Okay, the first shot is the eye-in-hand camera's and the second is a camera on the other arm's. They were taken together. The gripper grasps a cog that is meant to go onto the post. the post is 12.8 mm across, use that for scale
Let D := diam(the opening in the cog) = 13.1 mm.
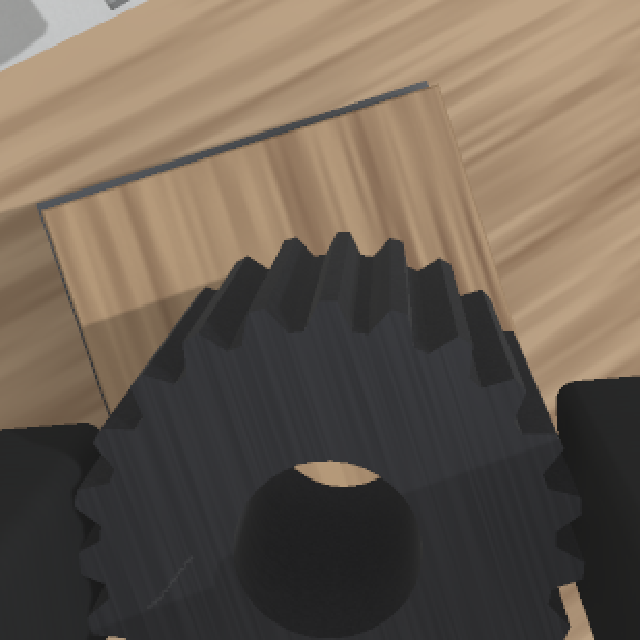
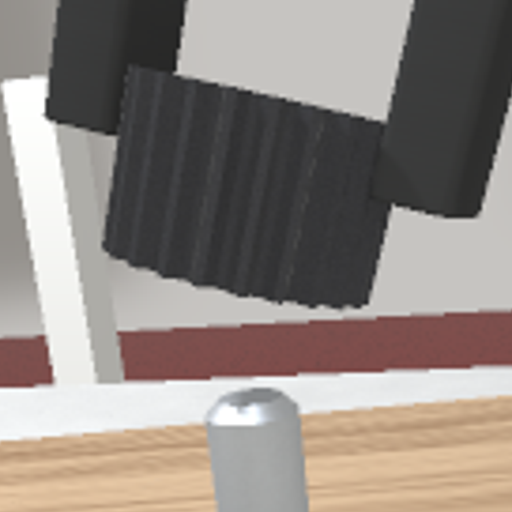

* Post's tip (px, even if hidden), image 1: [298, 361]
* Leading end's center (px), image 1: [343, 419]
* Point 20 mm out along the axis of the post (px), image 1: [336, 404]
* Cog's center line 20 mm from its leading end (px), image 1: [329, 535]
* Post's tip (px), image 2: [250, 396]
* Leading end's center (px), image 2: [237, 273]
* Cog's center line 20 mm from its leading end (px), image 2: [267, 114]
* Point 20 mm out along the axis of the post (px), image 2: [233, 245]
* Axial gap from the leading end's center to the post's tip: 16 mm
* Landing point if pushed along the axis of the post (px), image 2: [250, 391]
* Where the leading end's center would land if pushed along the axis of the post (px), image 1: [311, 382]
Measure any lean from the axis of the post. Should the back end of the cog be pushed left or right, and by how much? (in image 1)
Right, 15°
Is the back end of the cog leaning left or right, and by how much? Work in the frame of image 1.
Left, 15°
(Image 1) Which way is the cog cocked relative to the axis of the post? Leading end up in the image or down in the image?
Up
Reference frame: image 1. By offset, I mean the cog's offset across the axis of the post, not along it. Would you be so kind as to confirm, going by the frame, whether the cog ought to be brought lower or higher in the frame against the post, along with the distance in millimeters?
Higher, 2 mm
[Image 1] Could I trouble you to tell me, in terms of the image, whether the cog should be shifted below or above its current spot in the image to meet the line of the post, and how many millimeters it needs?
Above, 2 mm
